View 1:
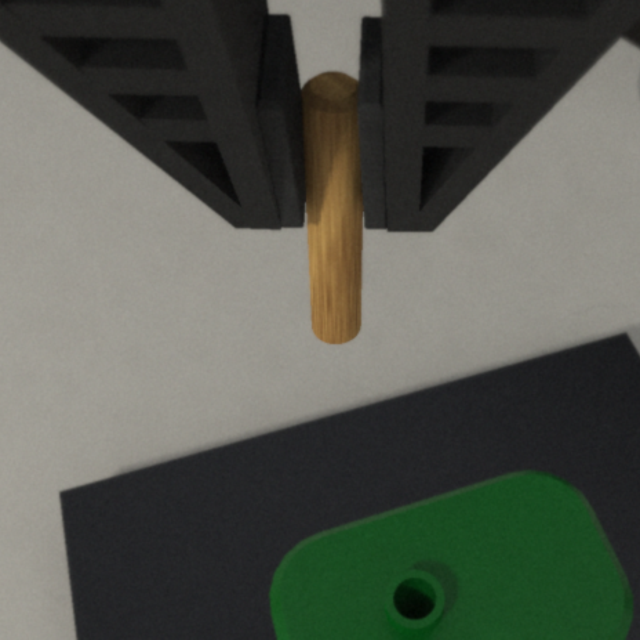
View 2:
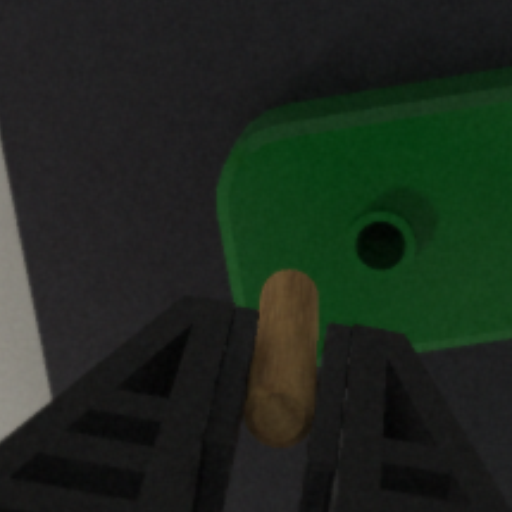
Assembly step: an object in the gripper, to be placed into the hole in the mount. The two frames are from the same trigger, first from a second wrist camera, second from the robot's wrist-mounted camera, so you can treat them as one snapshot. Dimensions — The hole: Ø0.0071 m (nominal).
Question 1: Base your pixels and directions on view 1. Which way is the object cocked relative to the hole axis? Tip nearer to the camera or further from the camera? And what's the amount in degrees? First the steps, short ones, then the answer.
If it were straight, the object would be seen about 37° from end-on
It's seen about 37° from end-on
Its tail end leans 37 - 37 = 0°
So: 0°
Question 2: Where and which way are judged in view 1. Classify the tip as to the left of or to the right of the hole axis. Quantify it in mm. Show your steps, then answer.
Tip at (336, 328), hole at (414, 598)
Gap along the axis ≈ 61.7 mm
Pushed straight in, it lands at (351, 551)
Its miss has a component of 63.1 px to the left
Scale that way ≈ 6.05 px/mm
Offset = 63.1 / 6.05 = 10.4 mm
So: left, 10.4 mm
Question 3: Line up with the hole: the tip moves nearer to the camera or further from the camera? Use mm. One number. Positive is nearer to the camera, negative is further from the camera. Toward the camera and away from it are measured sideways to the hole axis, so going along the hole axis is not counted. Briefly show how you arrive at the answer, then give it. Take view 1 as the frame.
View 1: tip at (336, 328), hole at (414, 598)
View 2: tip at (289, 295), hole at (380, 245)
Let g be the gap along the axis, d the offset away from view 1's camera, and s the offset to the right in view 1
s ≈ -10.4 mm
In view 1 it looks 30.1 mm out along the axis: 0.38 g + 0.92 d + 0.08 s = 30.1
In view 2 it looks 5.3 mm out along the axis: 0.24 g - 0.96 d + 0.12 s = 5.3
Solving: g = 61.0 mm, d = 8.4 mm
So: 8.4
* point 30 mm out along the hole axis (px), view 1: (419, 513)
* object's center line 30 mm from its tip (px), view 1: (333, 141)
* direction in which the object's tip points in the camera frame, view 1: [-0.07, 0.66, 0.75]
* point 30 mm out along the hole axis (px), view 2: (380, 303)
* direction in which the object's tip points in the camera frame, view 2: [0.04, -0.13, 0.99]
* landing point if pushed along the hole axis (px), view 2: (314, 177)
